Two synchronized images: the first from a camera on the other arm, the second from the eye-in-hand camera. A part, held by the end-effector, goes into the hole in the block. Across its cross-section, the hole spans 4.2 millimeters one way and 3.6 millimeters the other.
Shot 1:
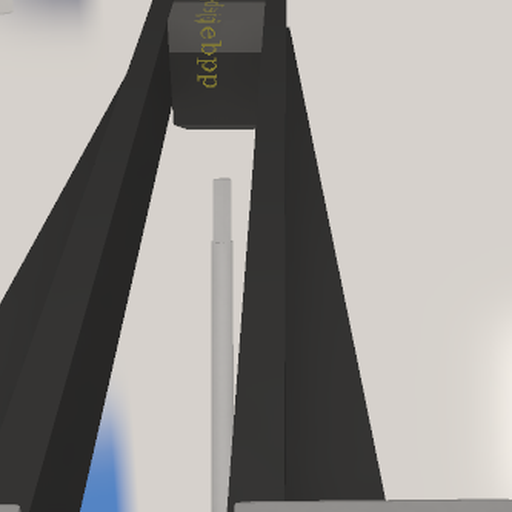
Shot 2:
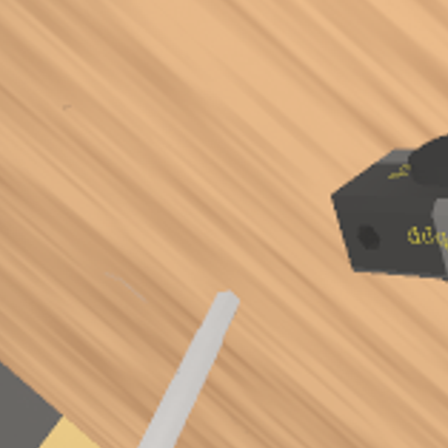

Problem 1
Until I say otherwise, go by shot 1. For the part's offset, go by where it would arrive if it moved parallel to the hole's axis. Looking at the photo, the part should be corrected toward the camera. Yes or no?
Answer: Yes
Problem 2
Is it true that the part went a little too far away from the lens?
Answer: Yes
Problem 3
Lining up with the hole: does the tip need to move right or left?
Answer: right
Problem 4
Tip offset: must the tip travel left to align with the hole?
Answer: no
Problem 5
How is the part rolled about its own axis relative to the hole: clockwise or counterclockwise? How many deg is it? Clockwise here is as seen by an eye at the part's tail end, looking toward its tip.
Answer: Hard to tell from this view: somewhere between 22° clockwise and 10° counterclockwise. I'd look again from closer, or from another side.
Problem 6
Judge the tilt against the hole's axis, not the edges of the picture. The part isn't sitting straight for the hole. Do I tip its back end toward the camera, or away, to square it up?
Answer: Away
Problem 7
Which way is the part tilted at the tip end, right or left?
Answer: Right
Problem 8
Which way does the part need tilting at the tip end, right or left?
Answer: Left
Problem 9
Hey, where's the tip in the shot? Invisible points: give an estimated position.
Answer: (222, 178)
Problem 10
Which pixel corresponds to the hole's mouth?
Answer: (225, 74)
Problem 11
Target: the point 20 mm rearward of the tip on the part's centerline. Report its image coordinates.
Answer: (222, 304)
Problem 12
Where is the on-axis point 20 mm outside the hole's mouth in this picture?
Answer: (229, 190)
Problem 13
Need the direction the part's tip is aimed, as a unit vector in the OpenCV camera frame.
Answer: [-0.01, -1.00, 0.09]
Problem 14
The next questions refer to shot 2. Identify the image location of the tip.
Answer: (227, 301)
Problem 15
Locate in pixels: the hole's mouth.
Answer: (368, 237)
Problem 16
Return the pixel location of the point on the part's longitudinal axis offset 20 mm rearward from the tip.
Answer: (188, 381)
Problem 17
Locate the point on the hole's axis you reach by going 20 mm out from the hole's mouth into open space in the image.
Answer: (273, 310)
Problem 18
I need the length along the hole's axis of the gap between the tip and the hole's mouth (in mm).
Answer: 21.6
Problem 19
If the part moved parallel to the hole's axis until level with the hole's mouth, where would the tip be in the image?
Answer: (330, 224)
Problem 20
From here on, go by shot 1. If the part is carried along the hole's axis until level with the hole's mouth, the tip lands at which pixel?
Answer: (217, 57)
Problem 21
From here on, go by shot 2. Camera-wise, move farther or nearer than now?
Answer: Nearer
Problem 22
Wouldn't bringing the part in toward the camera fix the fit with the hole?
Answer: Yes
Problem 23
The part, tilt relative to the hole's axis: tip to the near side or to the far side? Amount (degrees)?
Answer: 26° to the far side
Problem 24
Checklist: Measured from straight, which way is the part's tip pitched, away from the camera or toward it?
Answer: The tip is pitched 26° away from the camera.
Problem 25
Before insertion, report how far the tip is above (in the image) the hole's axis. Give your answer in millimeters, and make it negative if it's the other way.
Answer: 4.5
